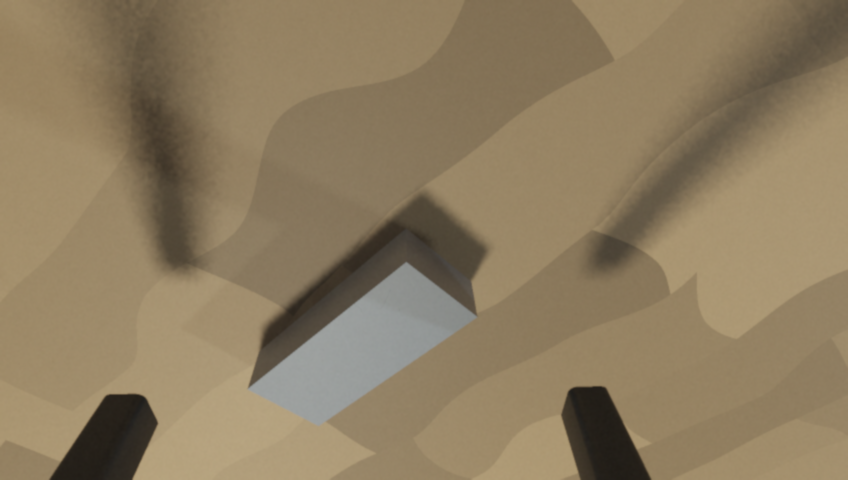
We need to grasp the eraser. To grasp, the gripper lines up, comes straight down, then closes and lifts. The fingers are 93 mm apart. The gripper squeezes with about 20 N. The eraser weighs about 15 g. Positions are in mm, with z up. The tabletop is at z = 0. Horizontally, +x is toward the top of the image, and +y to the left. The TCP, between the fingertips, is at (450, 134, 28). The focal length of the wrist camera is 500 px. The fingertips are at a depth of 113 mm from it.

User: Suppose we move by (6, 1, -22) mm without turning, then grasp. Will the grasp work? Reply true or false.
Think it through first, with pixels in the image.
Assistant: Open fingertips: (175, 322) and (540, 318)
Their height above the table: 5 mm
Way in: clear.
The fingers overlap it by 7 mm from their tips.
Width at the pads: 39 mm
Once gripped, the pads press on it about 10° from head-on.
Weight: about 15 g
Center of mass: (358, 335), 7 mm horizontally from the middle of where it's gripped
The pads can hold that.
Answer: true

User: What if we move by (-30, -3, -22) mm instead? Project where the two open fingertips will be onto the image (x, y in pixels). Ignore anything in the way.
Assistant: (225, 409) and (538, 403)

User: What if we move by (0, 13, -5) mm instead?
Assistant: (102, 394) and (503, 387)

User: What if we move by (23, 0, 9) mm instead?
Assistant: (92, 374) and (596, 366)

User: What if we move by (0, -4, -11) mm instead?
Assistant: (189, 369) and (569, 364)

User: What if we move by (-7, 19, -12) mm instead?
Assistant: (105, 387) and (474, 381)
